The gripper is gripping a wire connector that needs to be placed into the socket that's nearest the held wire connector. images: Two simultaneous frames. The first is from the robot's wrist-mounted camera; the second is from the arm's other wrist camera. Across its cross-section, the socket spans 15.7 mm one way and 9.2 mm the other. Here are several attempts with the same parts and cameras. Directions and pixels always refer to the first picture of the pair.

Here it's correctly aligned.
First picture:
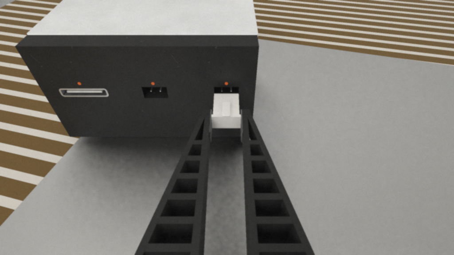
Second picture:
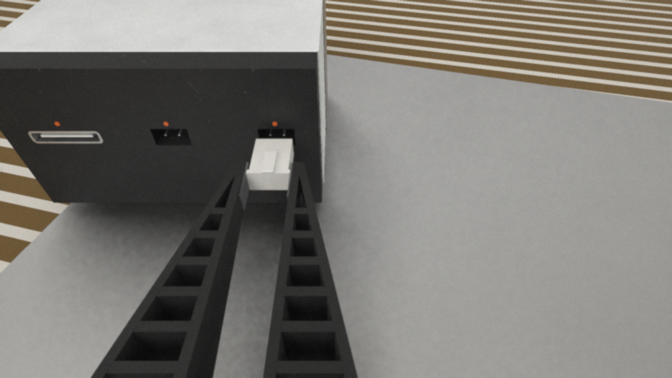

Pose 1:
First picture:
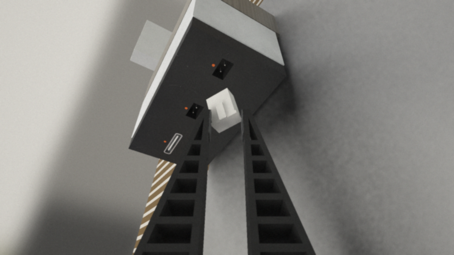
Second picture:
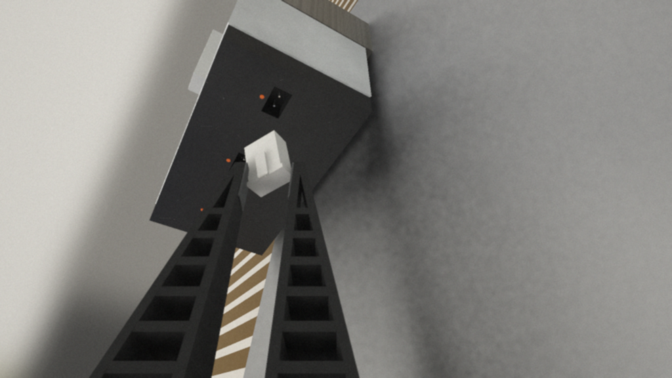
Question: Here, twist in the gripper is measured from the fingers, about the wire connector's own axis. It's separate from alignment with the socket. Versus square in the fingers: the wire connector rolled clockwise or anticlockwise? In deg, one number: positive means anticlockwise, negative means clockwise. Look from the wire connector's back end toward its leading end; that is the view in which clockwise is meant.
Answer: 28
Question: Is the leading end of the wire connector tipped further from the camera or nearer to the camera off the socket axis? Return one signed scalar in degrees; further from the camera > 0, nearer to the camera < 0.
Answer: -5
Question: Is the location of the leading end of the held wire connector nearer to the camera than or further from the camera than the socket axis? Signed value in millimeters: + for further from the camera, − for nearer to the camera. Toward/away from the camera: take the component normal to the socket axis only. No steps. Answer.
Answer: -0.2
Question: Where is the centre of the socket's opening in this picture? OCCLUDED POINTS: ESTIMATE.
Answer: (222, 69)
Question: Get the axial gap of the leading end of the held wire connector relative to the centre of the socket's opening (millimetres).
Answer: 31.3 mm

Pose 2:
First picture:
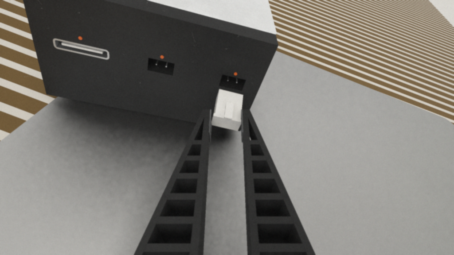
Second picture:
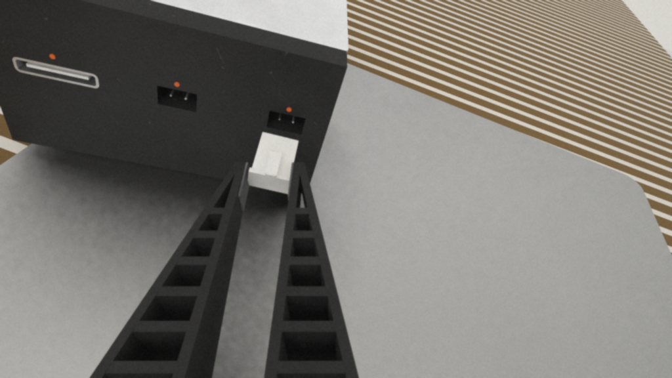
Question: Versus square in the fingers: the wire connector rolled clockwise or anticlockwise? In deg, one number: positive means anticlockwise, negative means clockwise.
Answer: -14
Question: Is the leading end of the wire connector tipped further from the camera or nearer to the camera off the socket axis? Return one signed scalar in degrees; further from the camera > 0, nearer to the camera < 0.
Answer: -8
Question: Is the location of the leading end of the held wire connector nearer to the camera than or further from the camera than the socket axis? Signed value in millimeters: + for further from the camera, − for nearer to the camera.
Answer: 1.5
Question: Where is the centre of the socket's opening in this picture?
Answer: (232, 82)
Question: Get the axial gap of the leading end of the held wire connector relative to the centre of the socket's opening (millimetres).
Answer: 11.5 mm

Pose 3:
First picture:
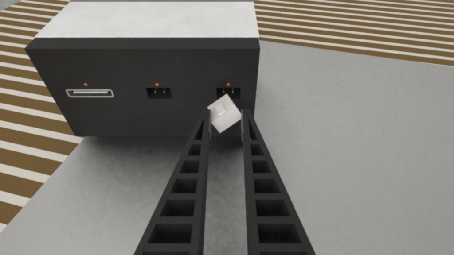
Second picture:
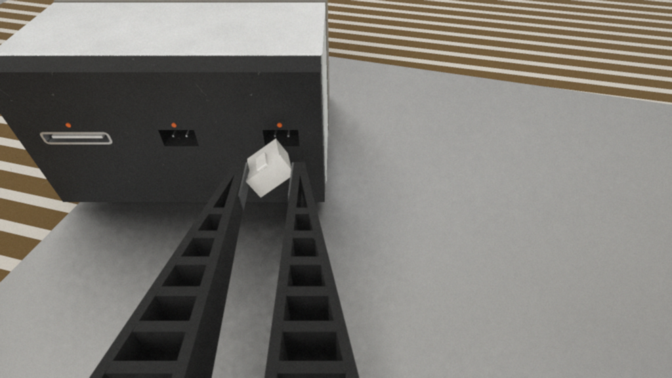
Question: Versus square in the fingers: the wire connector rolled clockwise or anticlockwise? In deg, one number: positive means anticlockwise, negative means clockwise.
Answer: 33
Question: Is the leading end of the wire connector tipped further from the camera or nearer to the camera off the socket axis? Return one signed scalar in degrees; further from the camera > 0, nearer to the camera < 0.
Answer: 18
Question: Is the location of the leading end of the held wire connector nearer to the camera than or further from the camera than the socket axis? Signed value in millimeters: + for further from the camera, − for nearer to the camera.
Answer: 1.0
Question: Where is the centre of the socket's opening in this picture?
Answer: (228, 93)
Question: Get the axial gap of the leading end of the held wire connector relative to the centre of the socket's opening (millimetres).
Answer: 10.8 mm

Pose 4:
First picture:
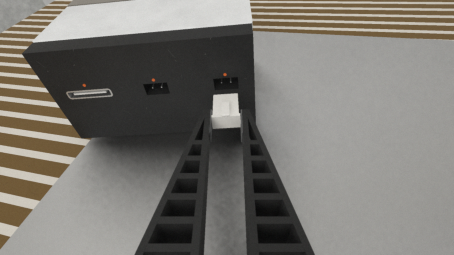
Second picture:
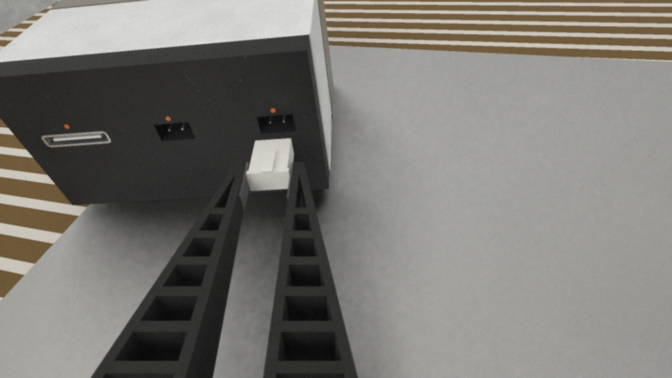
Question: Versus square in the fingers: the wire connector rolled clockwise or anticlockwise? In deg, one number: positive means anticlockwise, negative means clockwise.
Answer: 4
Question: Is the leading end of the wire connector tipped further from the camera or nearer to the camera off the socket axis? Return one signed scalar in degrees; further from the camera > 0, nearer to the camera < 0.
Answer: 2
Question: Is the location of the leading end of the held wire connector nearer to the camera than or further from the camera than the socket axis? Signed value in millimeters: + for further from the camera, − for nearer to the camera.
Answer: 4.0
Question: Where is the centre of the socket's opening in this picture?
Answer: (226, 83)
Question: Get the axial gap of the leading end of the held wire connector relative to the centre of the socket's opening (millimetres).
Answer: 10.6 mm
